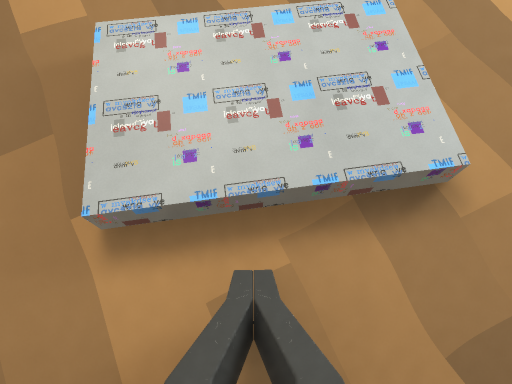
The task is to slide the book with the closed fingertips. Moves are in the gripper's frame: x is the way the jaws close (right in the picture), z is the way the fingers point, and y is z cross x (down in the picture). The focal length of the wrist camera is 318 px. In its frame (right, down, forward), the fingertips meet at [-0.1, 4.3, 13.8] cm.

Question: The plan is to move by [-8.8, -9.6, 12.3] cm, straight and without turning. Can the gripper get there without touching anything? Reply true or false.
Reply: false
